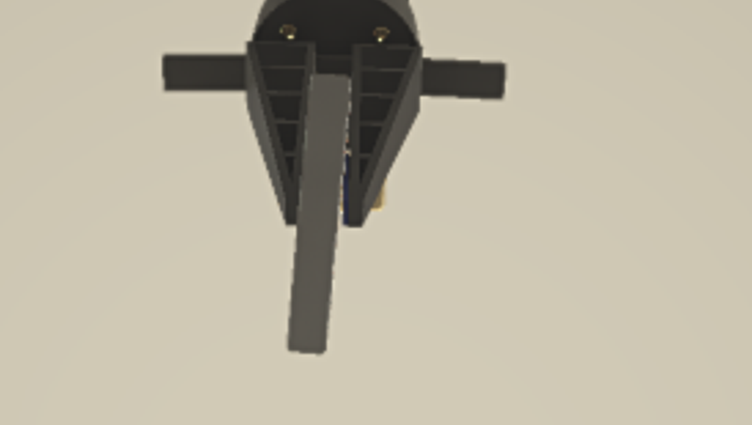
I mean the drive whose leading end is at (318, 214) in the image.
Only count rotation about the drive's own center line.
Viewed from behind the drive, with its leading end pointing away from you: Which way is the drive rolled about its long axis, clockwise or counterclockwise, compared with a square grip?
Counterclockwise
